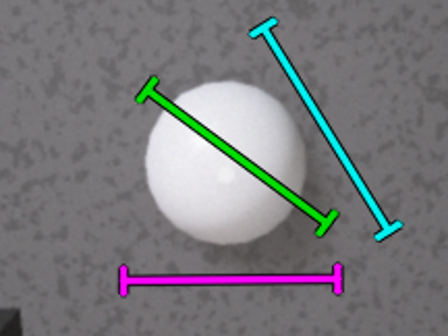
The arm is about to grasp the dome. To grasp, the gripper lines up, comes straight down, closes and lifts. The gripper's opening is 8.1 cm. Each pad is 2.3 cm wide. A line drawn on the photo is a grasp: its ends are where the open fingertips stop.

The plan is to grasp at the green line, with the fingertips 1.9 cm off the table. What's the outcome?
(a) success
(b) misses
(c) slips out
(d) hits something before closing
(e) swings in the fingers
c
